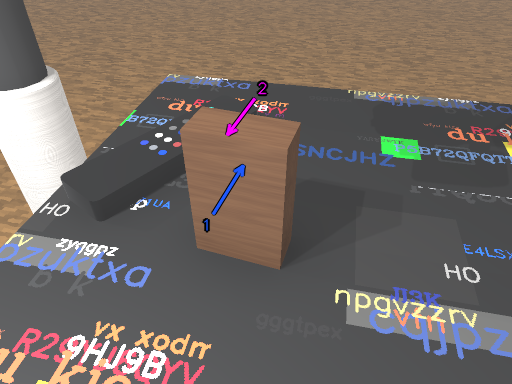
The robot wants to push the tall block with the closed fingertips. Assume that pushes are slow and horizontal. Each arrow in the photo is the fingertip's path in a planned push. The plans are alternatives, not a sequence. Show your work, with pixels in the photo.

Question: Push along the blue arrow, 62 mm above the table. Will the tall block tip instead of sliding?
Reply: Center of mass: [243, 192]
Path: [213, 213] to [242, 166]
The push is 62 mm up, and the edge of the base is 14 mm past the center of mass.
Tipping takes table friction over about 0.2, and most tables have more.
Answer: Yes.

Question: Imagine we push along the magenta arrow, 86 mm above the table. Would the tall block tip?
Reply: Center of mass: [243, 192]
Path: [254, 99] to [228, 134]
The push is 86 mm up, and the edge of the base is 15 mm past the center of mass.
Tipping takes table friction over about 0.2, and most tables have more.
Answer: Yes
